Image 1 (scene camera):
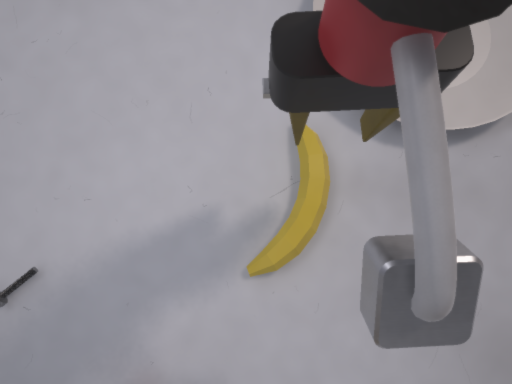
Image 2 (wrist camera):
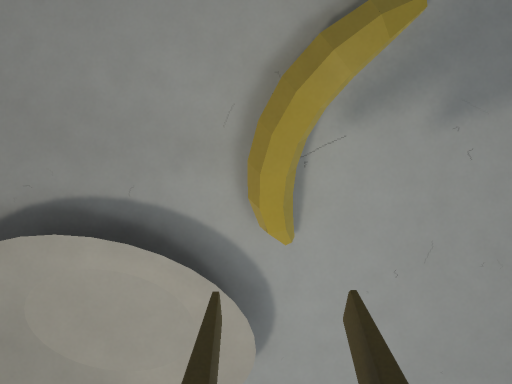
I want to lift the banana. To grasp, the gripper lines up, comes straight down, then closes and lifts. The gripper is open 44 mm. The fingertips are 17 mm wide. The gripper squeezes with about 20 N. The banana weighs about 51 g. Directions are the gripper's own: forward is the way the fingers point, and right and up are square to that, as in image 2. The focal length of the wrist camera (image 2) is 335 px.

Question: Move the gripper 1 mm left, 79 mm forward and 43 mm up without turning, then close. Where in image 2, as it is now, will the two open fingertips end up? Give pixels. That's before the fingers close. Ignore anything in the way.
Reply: (225, 109) and (317, 109)

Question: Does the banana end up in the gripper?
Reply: No
